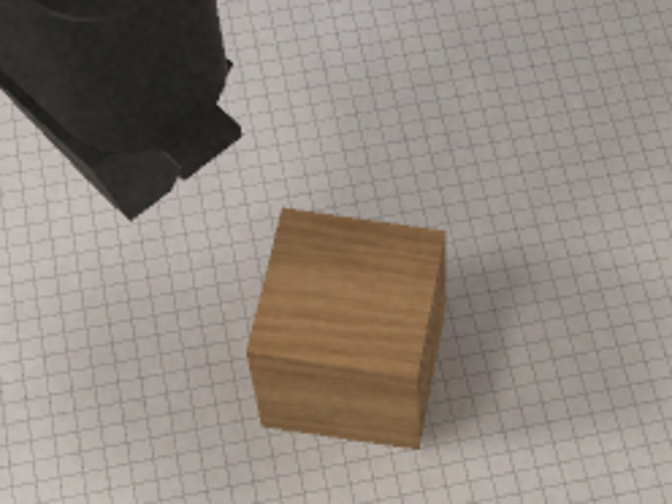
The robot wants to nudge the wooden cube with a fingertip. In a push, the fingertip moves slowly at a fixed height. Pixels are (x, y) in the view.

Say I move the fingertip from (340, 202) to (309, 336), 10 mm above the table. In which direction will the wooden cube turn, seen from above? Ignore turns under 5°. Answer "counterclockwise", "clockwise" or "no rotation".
counterclockwise
